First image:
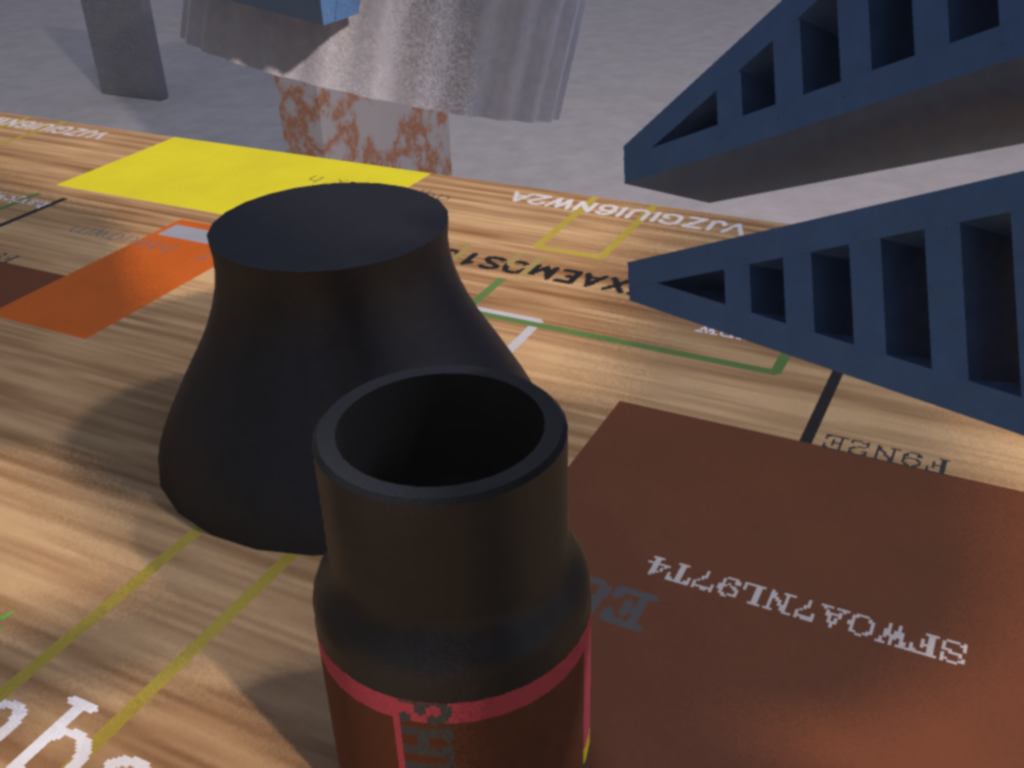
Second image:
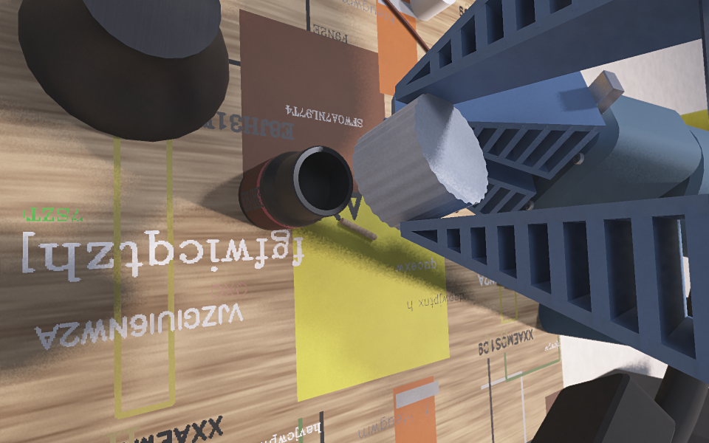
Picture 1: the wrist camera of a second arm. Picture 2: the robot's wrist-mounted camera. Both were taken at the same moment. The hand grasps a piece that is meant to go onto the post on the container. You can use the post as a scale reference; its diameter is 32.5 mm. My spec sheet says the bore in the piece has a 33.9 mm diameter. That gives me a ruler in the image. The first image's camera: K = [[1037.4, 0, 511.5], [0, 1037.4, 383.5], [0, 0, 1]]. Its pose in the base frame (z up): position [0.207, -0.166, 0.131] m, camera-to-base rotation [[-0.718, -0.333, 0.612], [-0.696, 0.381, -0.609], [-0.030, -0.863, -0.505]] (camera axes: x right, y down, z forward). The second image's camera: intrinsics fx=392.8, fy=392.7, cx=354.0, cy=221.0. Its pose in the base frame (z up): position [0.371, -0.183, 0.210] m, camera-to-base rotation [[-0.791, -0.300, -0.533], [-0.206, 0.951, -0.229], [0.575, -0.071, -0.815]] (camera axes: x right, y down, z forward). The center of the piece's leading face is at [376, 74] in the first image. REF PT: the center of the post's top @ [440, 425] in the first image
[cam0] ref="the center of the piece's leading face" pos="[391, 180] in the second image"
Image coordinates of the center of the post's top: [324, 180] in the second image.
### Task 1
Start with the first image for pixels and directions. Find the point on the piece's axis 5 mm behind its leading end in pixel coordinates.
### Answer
[385, 23]
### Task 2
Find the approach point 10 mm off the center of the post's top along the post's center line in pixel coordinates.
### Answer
[434, 356]
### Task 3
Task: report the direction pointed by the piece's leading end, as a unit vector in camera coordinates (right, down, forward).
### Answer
[-0.22, 0.91, 0.35]
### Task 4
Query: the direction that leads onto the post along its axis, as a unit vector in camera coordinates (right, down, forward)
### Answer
[0.03, 0.86, 0.50]
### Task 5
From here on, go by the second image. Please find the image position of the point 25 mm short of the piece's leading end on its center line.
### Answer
[449, 149]
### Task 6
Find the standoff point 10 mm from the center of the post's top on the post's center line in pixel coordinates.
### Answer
[336, 177]
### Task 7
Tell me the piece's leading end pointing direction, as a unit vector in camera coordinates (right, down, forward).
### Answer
[-0.66, 0.32, 0.68]
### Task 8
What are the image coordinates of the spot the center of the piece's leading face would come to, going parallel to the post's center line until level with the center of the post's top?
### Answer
[325, 196]
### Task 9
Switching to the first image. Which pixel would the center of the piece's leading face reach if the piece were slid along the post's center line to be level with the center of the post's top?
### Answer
[412, 453]
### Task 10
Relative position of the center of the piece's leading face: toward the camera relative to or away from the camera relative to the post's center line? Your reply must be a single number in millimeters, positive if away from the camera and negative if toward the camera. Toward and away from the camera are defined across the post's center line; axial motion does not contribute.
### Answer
-5.8
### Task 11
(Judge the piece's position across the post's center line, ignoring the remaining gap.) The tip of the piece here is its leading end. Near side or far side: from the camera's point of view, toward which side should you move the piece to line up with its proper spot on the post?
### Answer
Far side
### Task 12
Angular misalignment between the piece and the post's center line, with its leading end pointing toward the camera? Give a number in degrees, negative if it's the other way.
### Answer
7.5
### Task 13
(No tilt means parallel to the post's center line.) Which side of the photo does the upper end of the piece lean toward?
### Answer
The right.
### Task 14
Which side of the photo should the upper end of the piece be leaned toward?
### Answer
The left.
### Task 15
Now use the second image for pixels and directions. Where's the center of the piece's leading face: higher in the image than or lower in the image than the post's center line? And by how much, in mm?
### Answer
lower, 6.7 mm
